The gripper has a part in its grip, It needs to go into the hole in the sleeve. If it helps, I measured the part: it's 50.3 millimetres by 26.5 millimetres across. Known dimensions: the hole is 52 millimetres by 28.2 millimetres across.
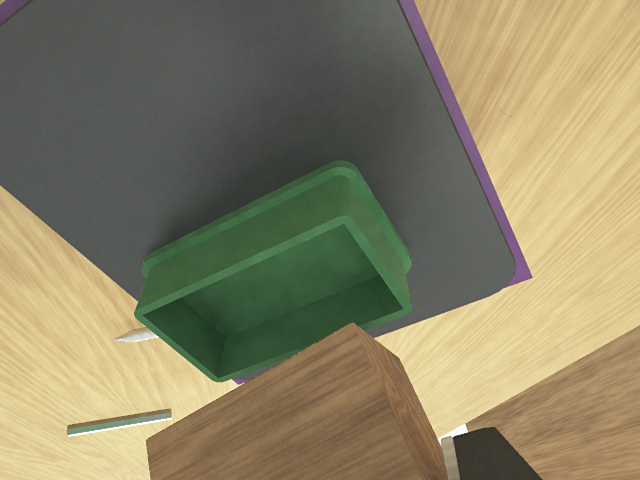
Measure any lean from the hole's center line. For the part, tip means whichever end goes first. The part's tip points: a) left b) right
a
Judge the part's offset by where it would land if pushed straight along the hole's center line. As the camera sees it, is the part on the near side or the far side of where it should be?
the far side
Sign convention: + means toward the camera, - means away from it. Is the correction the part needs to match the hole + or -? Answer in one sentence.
The correction is +.
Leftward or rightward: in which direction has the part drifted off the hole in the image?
Rightward
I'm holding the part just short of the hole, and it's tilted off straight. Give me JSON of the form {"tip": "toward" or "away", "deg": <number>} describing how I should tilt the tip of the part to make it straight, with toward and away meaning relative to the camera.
{"tip": "away", "deg": 10}
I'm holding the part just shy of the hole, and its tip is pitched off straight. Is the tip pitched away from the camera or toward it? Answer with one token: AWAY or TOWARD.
TOWARD
